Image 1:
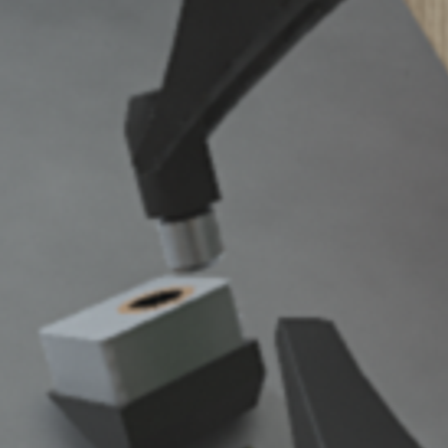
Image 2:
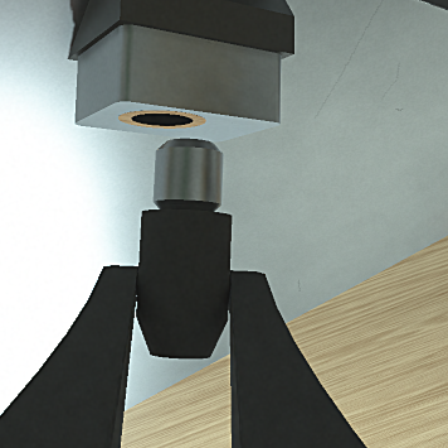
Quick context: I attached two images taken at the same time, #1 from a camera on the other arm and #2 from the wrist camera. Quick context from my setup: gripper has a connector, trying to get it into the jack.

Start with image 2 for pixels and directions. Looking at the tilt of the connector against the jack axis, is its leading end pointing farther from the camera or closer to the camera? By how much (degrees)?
1 deg farther
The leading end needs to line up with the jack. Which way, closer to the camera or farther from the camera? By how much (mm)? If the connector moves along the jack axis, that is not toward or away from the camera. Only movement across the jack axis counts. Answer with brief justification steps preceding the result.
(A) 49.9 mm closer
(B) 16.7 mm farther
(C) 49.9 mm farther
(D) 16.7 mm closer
Image 2: leading end at x=190, y=143, jack at x=162, y=119
Image 1: leading end at x=198, y=266, jack at x=156, y=299
Let g be the gap along the axis, d the offset away from image 2's camera, and s the offset to the right in image 2
s ≈ 6.0 mm
In image 2 it looks 4.4 mm out along the axis: 0.98 g + 0.2 d = 4.4
In image 1 it looks 11.3 mm across the axis (right is positive): -0.86 d - 0.51 s = 11.3
Solving: g = 7.9 mm, d = -16.7 mm
=> B
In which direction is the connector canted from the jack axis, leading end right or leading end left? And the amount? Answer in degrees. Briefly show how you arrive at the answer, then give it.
Leading end at x=190, y=143
30 mm back along its center line: x=183, y=297
If it were straight, that would be at x=185, y=297
The difference has a component of 2.9 px left
At about 5.21 px/mm, that's 2.9 / 5.21 = 0.6 mm
Its rear end leans asin(0.6 / 30) = 1° that way, so its leading end points right
=> 1 deg right
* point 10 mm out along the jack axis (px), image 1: x=145, y=260
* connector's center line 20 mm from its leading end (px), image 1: x=177, y=181
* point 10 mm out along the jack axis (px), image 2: x=160, y=164
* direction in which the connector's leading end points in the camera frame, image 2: [0.04, -0.99, 0.14]
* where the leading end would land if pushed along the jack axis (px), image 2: x=191, y=103
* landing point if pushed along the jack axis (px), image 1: x=207, y=299
